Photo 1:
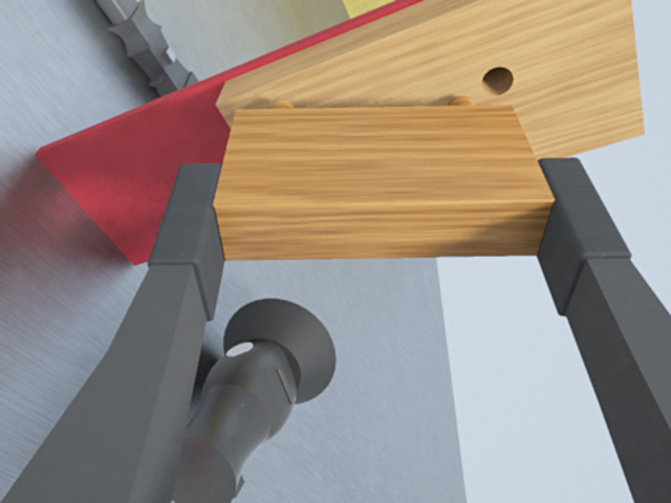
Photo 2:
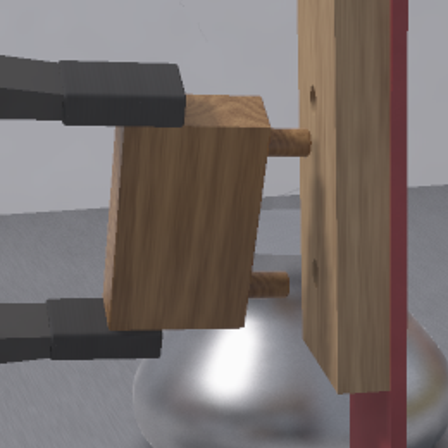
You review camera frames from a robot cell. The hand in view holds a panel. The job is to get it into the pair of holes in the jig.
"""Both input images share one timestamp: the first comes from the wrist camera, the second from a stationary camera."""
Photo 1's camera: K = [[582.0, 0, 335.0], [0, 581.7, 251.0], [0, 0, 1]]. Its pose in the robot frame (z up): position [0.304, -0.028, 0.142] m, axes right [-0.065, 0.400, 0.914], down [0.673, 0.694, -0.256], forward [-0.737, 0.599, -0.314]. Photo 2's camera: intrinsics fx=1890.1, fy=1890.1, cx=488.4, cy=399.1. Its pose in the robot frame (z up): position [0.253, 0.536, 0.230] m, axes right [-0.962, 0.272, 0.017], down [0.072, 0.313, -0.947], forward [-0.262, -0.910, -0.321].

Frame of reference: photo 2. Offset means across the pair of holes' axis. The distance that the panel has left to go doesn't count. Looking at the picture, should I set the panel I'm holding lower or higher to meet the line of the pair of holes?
higher
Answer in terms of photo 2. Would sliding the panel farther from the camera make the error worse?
Yes
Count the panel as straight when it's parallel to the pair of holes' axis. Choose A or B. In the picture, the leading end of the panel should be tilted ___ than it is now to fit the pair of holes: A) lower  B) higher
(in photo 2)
B
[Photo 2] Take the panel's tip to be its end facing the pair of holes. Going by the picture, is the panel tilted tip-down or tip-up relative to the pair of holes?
tip-down
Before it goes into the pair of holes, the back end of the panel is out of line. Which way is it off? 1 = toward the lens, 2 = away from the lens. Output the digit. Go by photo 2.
1
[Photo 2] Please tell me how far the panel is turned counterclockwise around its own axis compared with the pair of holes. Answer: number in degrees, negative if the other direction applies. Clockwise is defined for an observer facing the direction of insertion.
-23
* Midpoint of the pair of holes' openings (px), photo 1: x=410, y=111
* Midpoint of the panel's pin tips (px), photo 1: x=370, y=108
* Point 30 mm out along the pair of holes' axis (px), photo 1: x=413, y=176
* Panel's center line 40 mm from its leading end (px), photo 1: x=379, y=203
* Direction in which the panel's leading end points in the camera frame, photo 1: [0.00, -0.68, 0.73]
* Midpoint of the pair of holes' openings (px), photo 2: x=314, y=188
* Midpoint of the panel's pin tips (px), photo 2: x=297, y=215
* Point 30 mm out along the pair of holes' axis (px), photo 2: x=201, y=193
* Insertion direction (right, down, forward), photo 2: [0.96, -0.07, 0.26]
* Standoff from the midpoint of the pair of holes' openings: 3.4 mm
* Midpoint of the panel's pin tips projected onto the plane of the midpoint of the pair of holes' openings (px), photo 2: x=310, y=215
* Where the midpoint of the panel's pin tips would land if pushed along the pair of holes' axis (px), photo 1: x=370, y=102
